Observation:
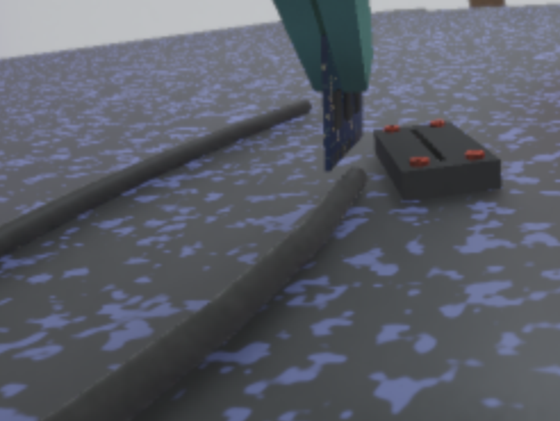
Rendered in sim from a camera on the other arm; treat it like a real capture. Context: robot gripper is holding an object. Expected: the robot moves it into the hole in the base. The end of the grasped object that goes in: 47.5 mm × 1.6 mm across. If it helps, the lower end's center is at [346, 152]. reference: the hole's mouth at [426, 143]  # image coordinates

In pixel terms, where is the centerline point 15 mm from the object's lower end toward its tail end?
[344, 101]
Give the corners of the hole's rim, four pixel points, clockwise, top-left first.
[410, 129], [416, 129], [447, 159], [439, 160]
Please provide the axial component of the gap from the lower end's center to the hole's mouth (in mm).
1 mm
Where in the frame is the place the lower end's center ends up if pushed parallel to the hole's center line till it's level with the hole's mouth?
[346, 154]
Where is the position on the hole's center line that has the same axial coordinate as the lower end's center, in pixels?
[426, 141]
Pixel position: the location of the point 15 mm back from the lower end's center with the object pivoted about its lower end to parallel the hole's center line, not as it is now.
[341, 101]
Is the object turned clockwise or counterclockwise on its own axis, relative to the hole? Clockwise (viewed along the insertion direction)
Clockwise
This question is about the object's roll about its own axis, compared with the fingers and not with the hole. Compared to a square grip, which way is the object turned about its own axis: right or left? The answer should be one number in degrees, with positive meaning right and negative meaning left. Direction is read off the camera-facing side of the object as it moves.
0
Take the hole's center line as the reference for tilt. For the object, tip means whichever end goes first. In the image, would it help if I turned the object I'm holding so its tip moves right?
Yes
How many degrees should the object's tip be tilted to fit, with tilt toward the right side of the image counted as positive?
3°
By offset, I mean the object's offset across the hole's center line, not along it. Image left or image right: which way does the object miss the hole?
Image left
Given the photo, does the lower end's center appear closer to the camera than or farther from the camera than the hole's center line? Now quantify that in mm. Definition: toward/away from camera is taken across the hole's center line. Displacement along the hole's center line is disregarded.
Can't tell exactly from this view: probably between 11 mm closer and 2 mm farther. I'd look again from closer, or from another side.
